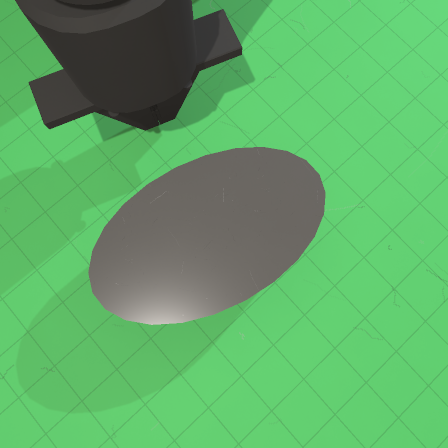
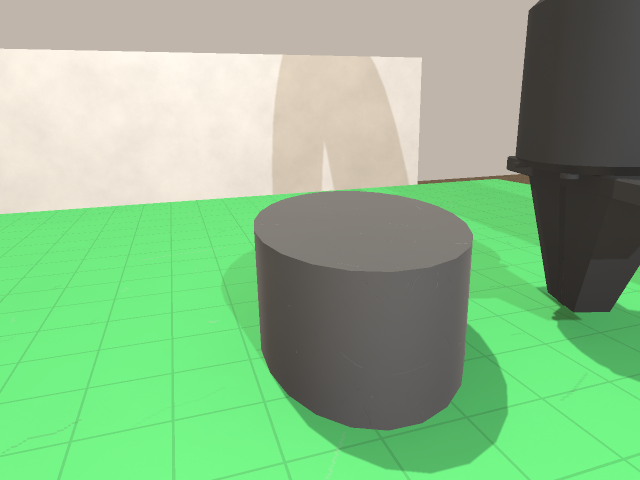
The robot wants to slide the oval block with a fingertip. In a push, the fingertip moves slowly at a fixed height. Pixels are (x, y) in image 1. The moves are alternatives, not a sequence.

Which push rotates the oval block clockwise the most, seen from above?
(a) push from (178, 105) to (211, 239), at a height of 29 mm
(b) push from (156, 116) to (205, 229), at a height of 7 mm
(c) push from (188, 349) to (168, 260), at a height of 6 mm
(c)
